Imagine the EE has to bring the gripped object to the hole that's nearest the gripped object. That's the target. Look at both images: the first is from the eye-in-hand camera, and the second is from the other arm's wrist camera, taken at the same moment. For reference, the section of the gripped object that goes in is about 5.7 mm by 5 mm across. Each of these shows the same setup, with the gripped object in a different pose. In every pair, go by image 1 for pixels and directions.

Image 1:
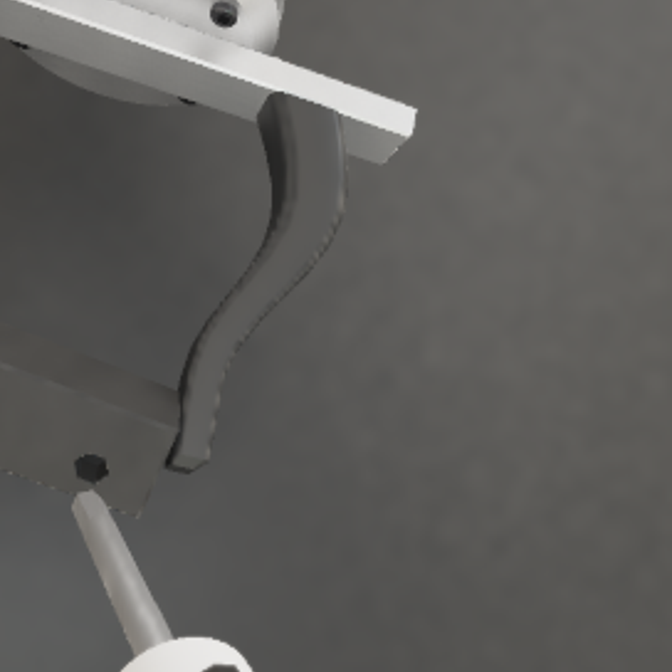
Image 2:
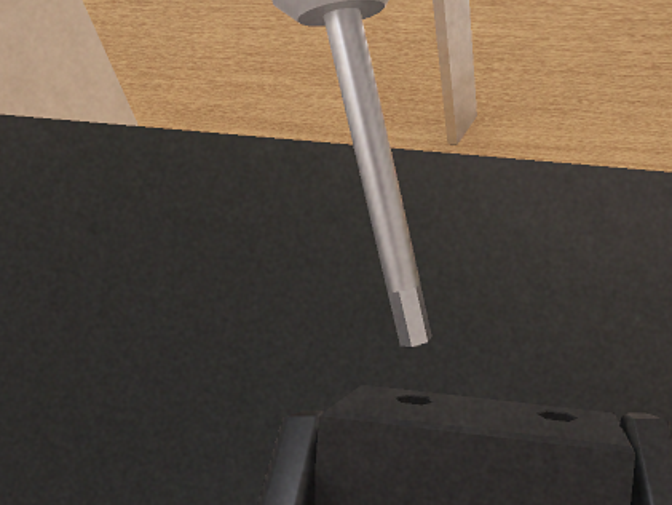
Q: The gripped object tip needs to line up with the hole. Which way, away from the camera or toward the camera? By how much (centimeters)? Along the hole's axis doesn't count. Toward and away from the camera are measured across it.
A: toward, 0.15 cm
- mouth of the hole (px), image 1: [90, 468]
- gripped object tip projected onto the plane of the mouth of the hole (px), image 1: [92, 476]

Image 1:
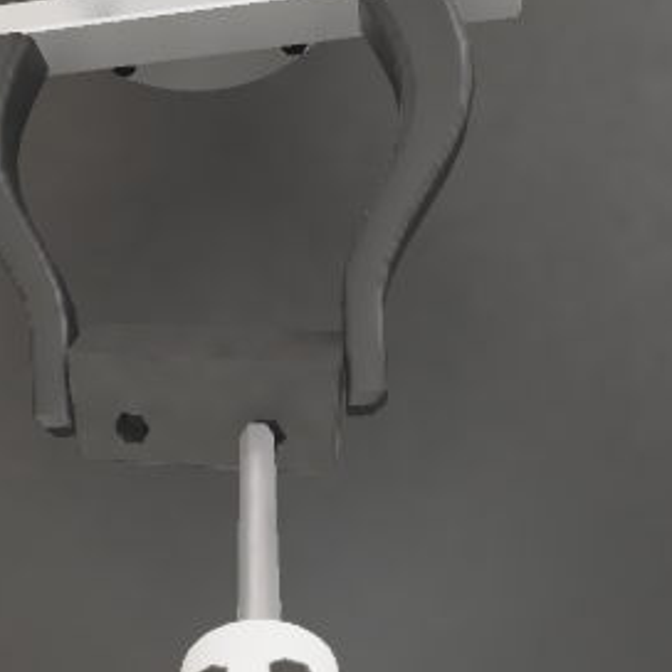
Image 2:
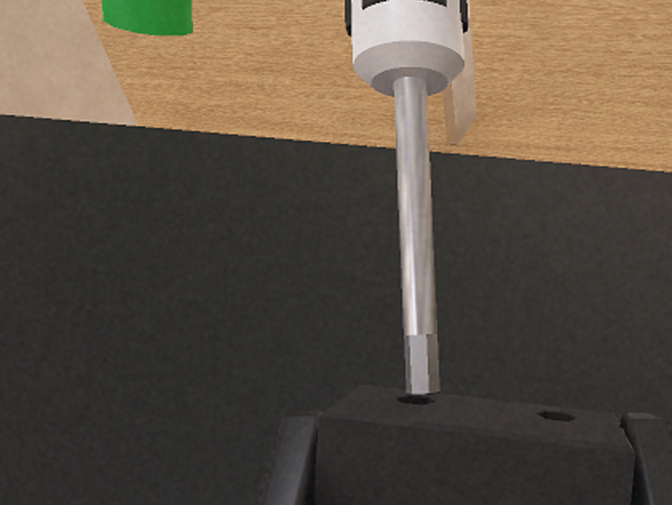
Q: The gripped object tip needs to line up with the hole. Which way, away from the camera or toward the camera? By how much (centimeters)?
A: away, 0.02 cm
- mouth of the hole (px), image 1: [266, 436]
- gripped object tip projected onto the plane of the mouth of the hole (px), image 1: [258, 432]
